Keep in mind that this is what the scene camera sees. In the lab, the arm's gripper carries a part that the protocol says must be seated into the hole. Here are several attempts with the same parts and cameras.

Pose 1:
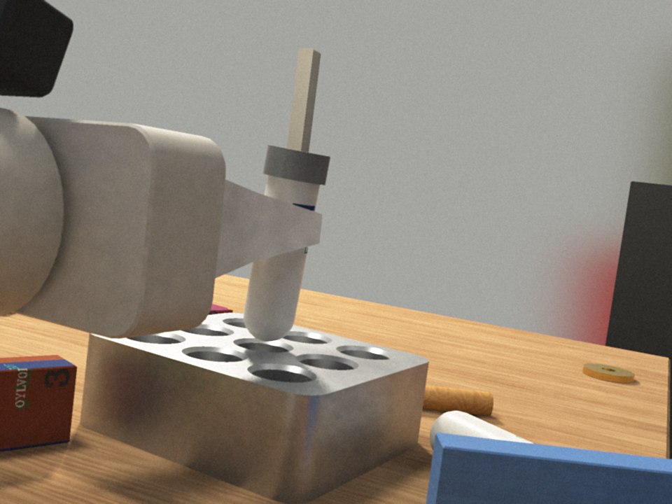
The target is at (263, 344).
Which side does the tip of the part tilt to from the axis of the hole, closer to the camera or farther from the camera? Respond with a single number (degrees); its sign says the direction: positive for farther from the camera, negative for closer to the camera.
2
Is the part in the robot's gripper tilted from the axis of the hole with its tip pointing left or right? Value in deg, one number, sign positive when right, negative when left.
-3

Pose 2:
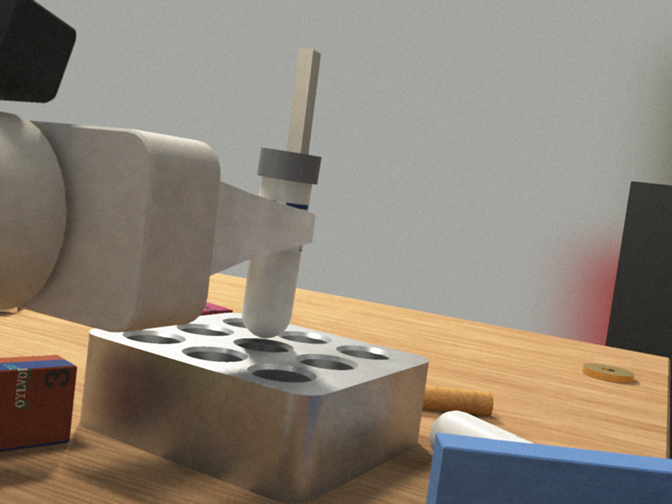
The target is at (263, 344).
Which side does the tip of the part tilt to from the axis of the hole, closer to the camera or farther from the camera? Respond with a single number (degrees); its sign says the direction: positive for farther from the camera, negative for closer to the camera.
1
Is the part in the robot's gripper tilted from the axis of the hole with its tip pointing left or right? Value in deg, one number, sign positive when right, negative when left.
-2

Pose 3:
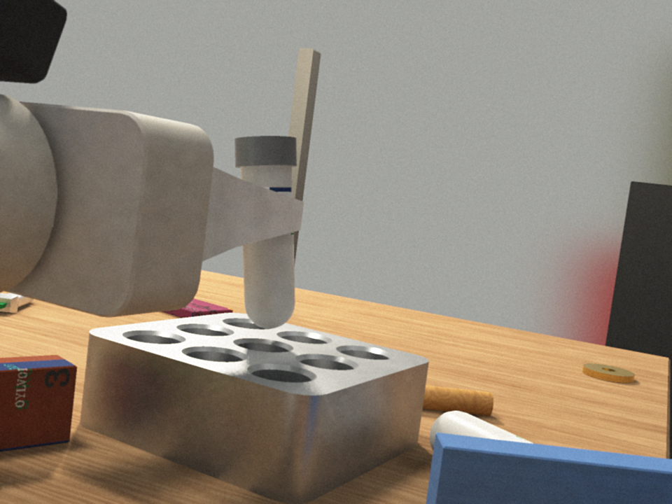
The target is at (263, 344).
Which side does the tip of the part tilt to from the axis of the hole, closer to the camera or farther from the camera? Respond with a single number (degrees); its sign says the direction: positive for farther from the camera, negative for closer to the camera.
-2
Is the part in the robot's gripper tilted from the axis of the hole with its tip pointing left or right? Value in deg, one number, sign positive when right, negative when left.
8

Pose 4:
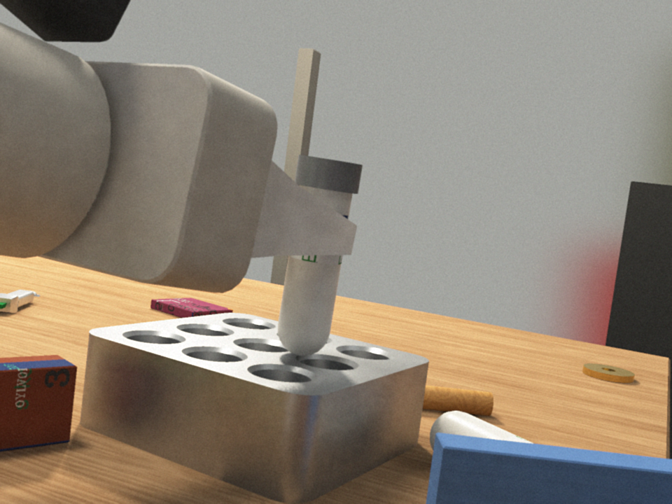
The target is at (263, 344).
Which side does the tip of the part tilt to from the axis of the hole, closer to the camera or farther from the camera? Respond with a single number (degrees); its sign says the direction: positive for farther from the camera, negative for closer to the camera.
1
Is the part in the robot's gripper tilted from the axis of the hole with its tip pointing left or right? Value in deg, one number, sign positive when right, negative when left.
-2

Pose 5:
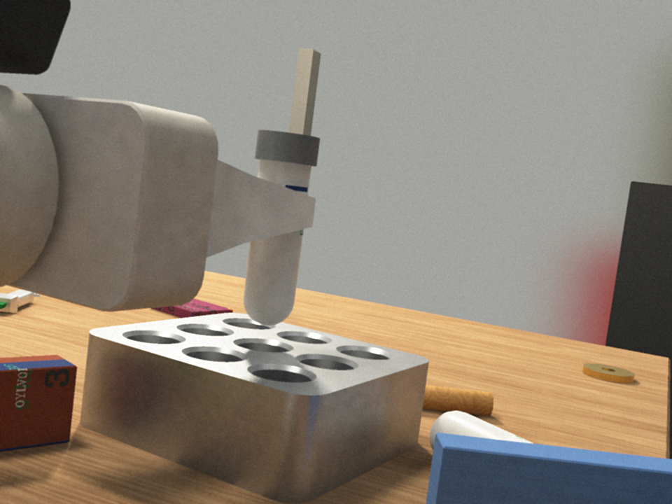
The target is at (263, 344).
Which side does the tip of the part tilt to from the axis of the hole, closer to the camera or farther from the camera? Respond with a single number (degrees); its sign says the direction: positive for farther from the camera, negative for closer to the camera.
0
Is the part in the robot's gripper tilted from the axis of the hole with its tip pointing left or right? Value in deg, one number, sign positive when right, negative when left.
0

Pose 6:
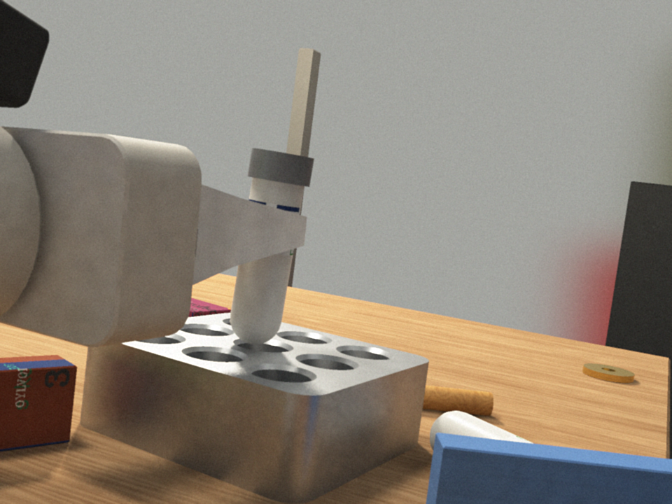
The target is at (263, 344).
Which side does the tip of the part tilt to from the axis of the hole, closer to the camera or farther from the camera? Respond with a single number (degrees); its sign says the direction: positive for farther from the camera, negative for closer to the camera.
0
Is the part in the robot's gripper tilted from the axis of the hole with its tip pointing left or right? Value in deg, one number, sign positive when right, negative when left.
-2

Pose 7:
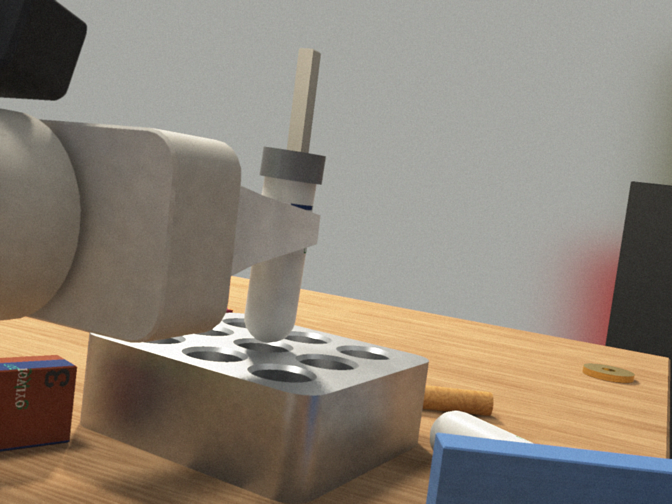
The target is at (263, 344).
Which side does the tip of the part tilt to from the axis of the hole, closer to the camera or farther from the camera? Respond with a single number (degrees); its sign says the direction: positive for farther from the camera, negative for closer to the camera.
1
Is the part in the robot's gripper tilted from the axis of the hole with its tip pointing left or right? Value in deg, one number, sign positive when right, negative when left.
-1
